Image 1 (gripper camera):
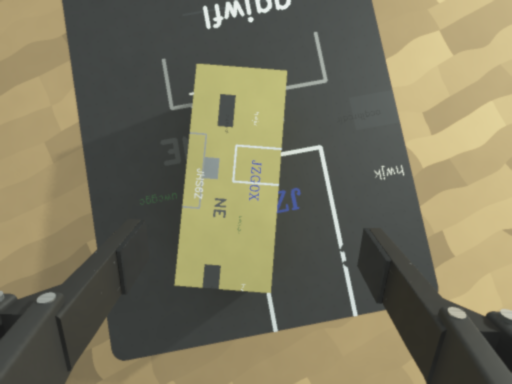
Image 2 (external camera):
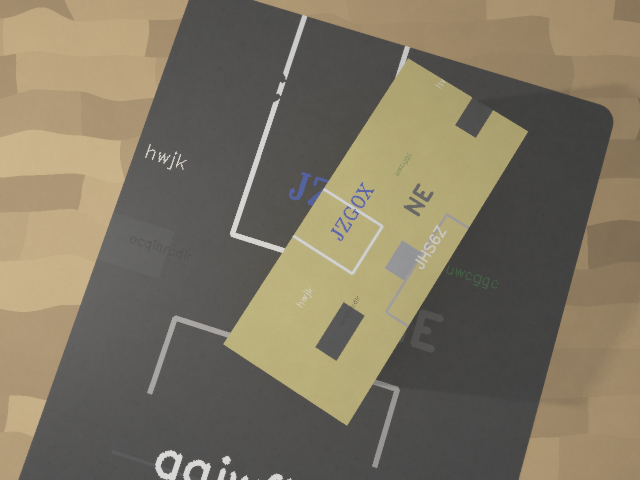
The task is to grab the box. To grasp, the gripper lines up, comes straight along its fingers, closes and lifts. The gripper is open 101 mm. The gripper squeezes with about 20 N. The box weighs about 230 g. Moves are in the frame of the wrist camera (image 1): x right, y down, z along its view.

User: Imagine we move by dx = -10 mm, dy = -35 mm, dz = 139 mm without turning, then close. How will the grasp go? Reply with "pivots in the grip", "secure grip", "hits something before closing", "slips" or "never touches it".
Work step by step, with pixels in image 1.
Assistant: Open fingertips: (189, 178) and (298, 182)
Their height above the table: 33 mm
Way in: clear.
The fingers overlap it by 44 mm from their tips.
Width at the pads: 75 mm
Once gripped, the pads press on it head-on.
Weight: about 230 g
Center of mass: (235, 180)
The pads can hold that.
Answer: secure grip
